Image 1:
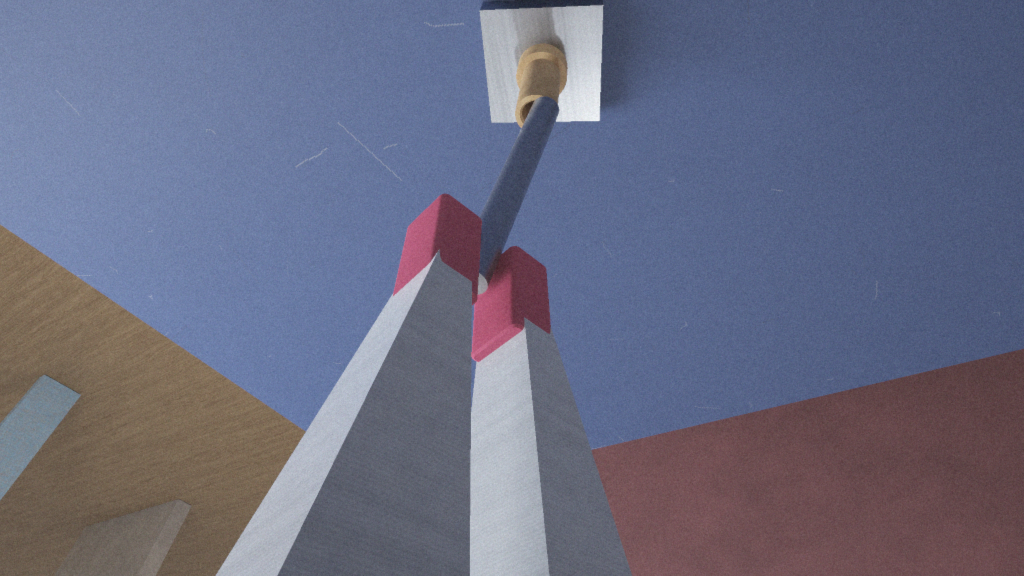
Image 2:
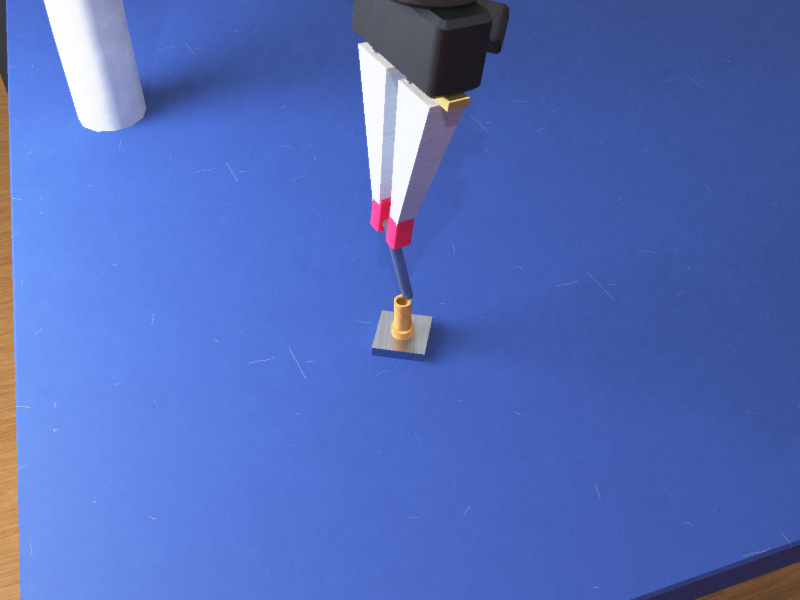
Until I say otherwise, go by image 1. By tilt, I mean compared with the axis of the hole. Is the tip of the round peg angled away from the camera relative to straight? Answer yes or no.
no

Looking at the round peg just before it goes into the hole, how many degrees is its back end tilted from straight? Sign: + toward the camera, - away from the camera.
-5°

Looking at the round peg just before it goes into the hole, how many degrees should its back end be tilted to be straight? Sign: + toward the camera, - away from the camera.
+5°

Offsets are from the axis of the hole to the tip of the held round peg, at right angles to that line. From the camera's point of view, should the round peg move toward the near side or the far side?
Toward the far side.

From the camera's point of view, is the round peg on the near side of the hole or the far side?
The near side.

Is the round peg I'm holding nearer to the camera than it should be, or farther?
It's nearer than it should be.

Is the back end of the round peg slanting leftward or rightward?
It slants leftward.

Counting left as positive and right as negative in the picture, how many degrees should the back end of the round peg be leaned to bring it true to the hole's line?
-9°

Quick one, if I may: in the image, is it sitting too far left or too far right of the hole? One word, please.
right

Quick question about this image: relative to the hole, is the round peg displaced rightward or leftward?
It's displaced rightward.

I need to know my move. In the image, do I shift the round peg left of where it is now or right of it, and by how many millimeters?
Left of it, 2.5 mm
